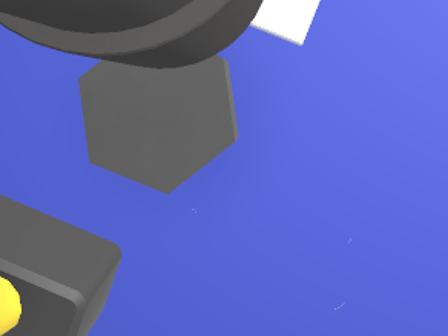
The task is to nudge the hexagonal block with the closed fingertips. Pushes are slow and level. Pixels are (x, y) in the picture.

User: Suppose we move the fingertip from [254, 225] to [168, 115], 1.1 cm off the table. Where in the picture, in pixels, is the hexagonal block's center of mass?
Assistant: [163, 108]

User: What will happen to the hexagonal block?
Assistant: It slides along with almost no turn.
